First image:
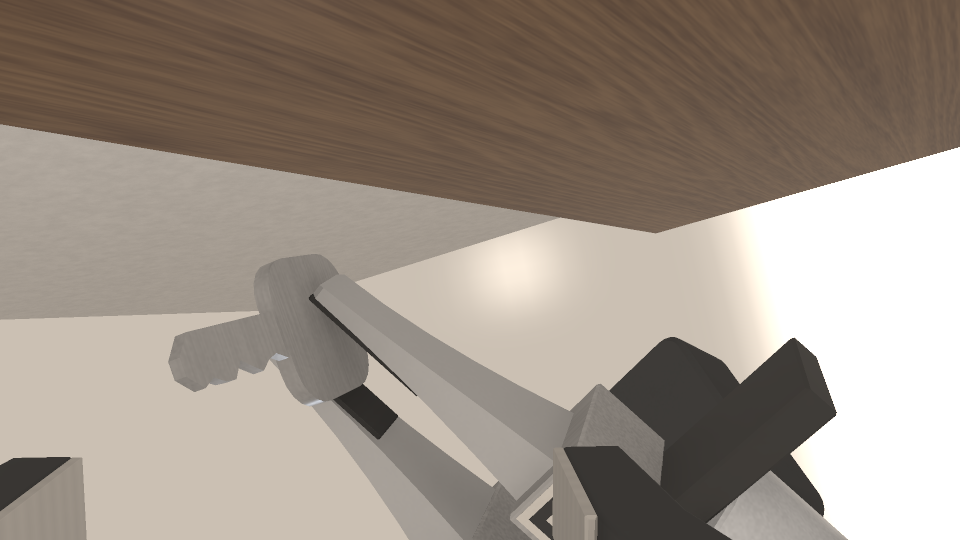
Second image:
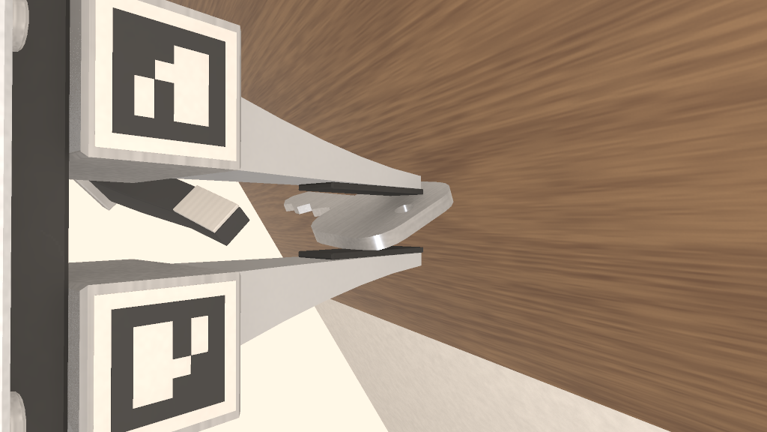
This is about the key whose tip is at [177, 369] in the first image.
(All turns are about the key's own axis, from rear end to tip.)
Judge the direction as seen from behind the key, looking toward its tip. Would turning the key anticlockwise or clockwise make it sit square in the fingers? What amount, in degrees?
clockwise, 27°
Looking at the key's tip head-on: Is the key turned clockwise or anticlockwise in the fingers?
clockwise
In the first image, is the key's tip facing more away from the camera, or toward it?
toward
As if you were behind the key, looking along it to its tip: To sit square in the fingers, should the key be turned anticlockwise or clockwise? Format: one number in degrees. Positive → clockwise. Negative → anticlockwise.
+27
